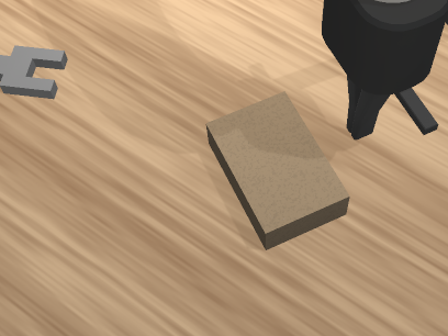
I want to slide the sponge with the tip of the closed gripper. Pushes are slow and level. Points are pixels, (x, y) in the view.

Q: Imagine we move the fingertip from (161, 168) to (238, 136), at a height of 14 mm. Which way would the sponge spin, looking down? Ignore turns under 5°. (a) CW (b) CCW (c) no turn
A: a

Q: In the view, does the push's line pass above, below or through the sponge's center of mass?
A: Above it

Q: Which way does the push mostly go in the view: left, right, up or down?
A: right
